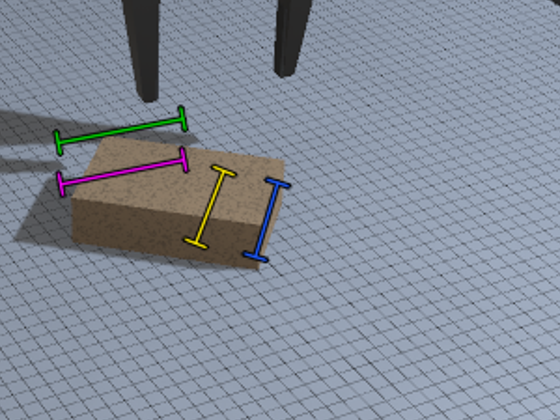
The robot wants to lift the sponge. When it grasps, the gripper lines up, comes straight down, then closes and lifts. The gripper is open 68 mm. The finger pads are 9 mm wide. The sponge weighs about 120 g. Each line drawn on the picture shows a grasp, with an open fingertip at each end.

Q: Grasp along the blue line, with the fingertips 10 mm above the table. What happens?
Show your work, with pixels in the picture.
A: Open fingertips: [255, 256] and [277, 182]
Way in: clear.
The fingers overlap it by 17 mm from their tips.
Width at the pads: 60 mm
Once gripped, the pads press on it head-on.
Weight: about 120 g
Center of mass: [179, 200], 45 mm horizontally from the middle of where it's gripped
The pads can hold that.
Answer: It's held firmly, and lifts cleanly.
